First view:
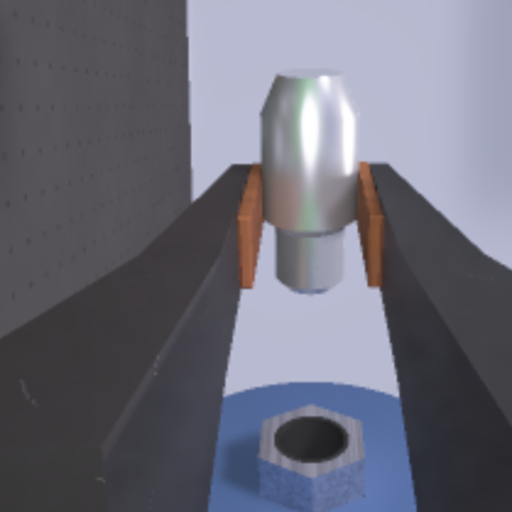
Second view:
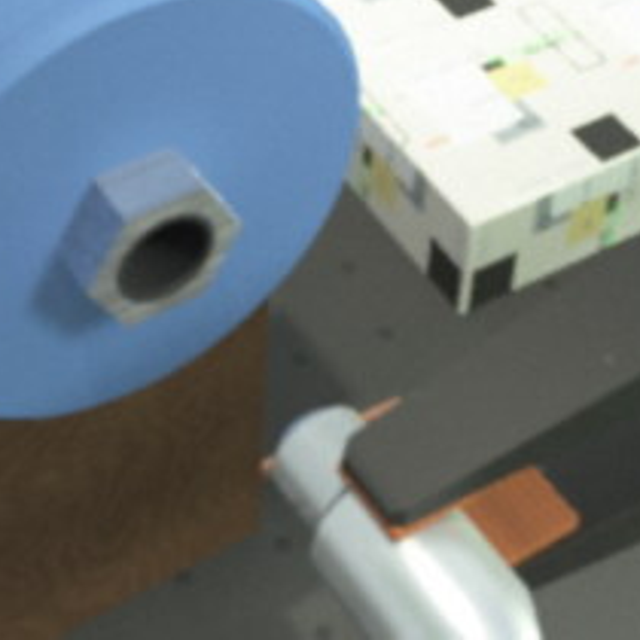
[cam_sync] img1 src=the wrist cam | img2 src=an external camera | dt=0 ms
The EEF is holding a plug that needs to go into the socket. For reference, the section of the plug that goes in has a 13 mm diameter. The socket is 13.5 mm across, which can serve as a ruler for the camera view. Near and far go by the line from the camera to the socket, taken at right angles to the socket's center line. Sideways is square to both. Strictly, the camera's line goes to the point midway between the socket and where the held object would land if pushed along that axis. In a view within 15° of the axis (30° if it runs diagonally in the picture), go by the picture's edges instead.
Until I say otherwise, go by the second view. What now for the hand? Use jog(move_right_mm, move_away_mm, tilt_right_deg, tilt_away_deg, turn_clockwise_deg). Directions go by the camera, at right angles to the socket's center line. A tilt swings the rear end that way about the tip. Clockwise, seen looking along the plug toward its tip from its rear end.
jog(0.1, -0.1, 0, 0, 0)
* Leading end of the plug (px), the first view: (310, 284)
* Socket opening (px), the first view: (311, 438)
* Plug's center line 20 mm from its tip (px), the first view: (309, 183)
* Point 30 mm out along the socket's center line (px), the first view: (310, 306)
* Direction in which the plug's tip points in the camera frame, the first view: [0.01, 0.95, 0.32]
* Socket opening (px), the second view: (166, 258)
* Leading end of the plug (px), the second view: (307, 437)
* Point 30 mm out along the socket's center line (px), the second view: (286, 410)
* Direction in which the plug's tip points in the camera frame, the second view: [-0.55, -0.51, 0.66]
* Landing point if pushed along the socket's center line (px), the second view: (166, 258)
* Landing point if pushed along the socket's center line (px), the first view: (311, 438)
